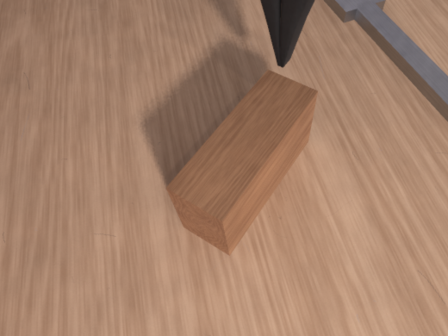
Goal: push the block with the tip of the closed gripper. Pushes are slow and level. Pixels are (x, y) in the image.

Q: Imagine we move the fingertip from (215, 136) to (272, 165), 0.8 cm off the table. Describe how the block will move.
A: It slides, and turns clockwise by about 35° (seen from above).
